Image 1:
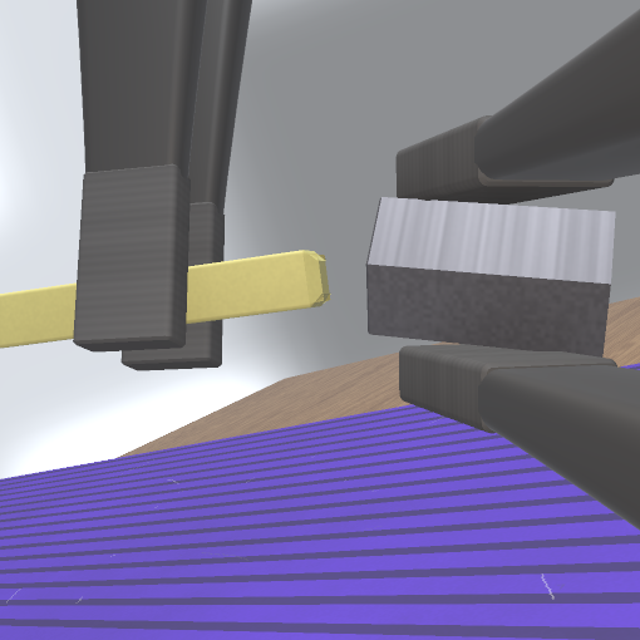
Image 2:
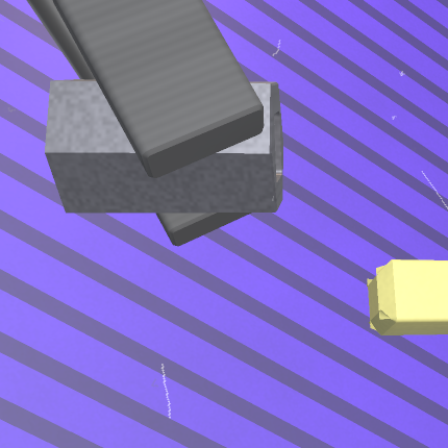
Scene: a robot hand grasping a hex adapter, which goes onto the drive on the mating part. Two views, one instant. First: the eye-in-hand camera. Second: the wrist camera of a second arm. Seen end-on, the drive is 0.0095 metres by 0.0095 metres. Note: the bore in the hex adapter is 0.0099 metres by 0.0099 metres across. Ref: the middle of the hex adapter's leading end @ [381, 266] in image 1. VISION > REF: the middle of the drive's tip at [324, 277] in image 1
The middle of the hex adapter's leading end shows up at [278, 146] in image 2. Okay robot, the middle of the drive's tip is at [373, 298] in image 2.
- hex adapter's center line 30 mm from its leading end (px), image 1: [606, 285]
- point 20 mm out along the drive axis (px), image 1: [444, 260]
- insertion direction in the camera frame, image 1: [-0.97, 0.13, 0.22]
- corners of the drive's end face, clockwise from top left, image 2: [377, 265], [381, 317], [368, 329], [365, 280]
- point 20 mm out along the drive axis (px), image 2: [235, 298]
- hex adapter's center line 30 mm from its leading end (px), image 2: [71, 144]
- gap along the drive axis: 13.1 mm
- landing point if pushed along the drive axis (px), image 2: [362, 151]
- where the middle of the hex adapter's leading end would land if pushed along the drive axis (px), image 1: [290, 279]
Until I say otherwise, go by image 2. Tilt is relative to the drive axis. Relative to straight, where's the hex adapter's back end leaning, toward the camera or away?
It's leaning away from the camera.
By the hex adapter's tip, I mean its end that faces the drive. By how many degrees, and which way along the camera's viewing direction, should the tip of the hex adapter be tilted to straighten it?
13° away from the camera
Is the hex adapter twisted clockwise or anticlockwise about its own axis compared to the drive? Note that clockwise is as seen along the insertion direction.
clockwise
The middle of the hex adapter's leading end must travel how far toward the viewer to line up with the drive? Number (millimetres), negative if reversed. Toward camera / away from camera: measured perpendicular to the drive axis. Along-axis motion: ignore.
+8.9
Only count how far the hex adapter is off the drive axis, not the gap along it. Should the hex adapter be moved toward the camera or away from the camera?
toward the camera
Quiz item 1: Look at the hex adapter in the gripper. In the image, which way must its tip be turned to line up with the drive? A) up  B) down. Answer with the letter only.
B
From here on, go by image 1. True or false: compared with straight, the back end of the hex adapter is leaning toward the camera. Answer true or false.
true
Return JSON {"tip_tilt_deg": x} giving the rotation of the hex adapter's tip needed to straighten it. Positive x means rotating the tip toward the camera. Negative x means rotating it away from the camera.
{"tip_tilt_deg": 3}
